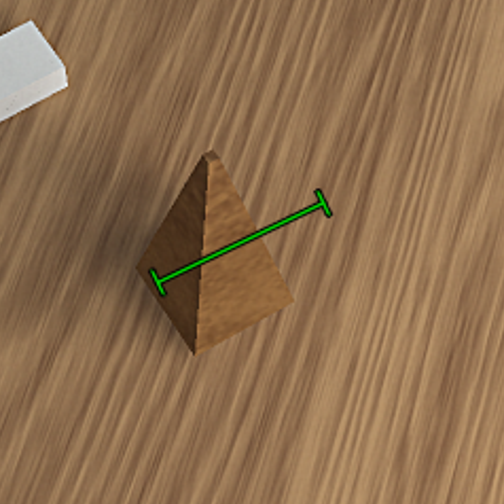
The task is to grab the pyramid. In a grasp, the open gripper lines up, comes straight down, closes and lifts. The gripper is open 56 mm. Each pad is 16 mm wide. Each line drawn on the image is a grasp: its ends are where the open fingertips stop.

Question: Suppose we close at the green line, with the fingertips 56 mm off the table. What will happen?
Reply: The fingers miss it, and close on air.
